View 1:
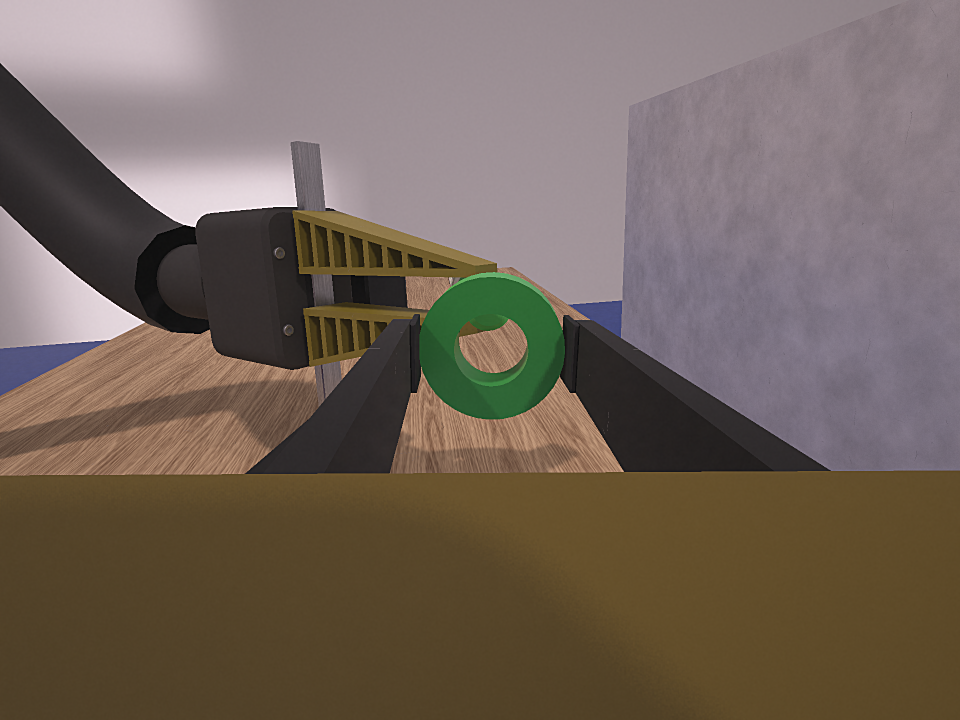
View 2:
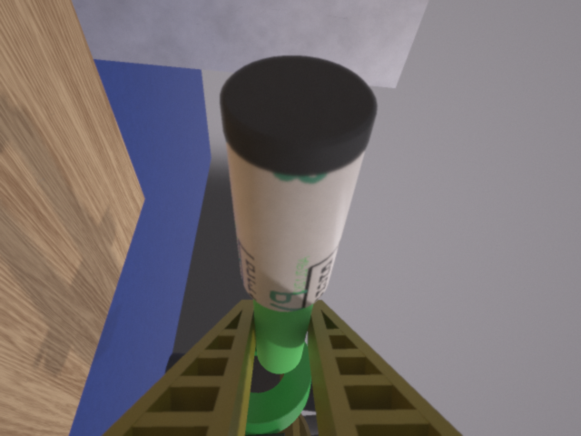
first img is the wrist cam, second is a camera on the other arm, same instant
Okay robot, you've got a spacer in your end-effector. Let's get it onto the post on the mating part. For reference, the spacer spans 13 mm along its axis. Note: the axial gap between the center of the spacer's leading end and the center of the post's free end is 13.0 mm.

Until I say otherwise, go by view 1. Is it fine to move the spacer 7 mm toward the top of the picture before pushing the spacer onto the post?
Not yet. Swing the spacer's tail end 9 degrees to the right, pivoting on its leading end. Then make that move, and slide it straight on.
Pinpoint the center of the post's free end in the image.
[489, 308]
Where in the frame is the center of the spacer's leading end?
[493, 340]
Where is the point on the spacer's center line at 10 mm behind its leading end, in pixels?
[491, 347]
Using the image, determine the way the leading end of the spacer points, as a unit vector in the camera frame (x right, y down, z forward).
[0.06, -0.25, 0.97]
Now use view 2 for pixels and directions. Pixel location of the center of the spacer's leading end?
[258, 364]
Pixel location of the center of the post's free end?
[279, 351]
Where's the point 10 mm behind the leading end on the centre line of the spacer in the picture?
[259, 376]
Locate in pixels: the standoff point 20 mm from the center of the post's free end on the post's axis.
[278, 368]
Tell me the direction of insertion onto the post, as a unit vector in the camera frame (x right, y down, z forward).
[0.05, -0.62, -0.78]
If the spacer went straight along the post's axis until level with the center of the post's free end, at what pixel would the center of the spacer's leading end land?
[257, 352]
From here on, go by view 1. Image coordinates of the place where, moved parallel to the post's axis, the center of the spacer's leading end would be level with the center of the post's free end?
[488, 331]
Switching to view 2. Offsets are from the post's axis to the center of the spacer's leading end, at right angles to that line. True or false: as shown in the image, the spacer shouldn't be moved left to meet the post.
True
